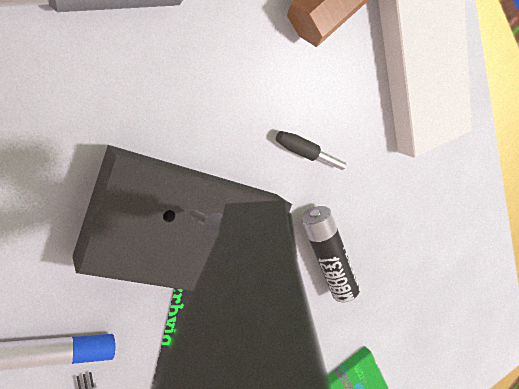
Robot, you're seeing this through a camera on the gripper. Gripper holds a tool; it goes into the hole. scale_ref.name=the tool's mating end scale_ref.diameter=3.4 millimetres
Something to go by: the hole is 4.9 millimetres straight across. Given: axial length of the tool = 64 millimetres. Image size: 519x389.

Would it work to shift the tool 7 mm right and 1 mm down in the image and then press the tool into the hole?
Not yet. That move goes the wrong way. Swing the tool's tail end 6 degrees left and 7 degrees down in the image, pivoting on its tip. Move the tool 7 mm left and 1 mm down in the image. Then slide it straight in.
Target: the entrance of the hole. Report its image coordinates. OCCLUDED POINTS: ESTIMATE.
[169, 216]
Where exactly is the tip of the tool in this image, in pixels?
[190, 212]
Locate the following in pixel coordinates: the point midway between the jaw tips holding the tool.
[258, 245]
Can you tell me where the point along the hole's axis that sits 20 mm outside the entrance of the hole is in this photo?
[184, 236]
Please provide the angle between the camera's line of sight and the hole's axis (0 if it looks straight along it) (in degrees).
25 degrees
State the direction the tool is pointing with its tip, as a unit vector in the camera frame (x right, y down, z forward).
[-0.50, -0.18, 0.85]
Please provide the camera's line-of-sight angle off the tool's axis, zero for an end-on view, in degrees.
26 degrees
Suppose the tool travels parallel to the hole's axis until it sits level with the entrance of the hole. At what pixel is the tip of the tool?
[187, 210]
